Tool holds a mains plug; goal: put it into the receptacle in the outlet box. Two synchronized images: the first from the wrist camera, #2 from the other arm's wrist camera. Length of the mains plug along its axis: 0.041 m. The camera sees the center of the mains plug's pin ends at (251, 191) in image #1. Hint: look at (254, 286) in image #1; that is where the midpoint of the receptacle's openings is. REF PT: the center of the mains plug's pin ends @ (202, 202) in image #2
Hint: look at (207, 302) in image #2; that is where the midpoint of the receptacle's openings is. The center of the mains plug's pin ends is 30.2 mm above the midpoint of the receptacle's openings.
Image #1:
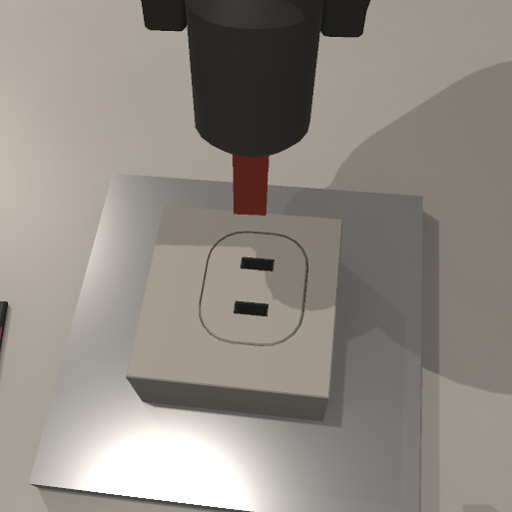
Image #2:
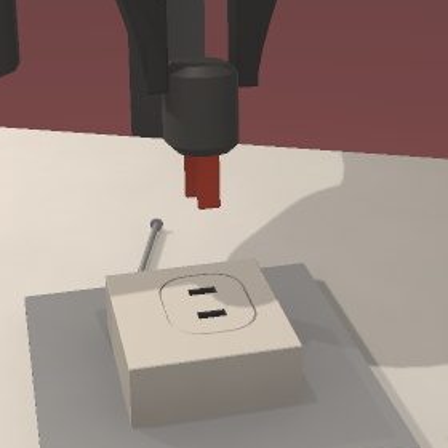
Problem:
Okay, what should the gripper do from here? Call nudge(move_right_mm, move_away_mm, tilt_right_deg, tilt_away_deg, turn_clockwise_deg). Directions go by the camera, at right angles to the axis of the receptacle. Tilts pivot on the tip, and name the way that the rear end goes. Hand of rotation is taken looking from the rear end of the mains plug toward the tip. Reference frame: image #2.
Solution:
nudge(1.0, -4.3, 1, -10, 4)
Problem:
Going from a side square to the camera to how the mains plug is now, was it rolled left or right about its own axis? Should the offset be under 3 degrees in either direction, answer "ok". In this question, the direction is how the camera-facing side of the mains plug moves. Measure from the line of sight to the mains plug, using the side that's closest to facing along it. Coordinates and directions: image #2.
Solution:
right
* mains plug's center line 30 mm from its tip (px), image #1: (254, 40)
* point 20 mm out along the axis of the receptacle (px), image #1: (251, 239)
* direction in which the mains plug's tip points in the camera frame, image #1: [-0.01, 0.54, 0.84]
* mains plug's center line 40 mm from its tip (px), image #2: (199, 63)
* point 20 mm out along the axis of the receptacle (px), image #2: (206, 241)
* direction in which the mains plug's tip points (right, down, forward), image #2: [0.02, 0.98, 0.17]
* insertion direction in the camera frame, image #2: [0.01, 0.94, 0.35]
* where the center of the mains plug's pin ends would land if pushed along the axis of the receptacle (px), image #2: (203, 294)
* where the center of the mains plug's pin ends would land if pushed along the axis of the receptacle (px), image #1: (256, 270)
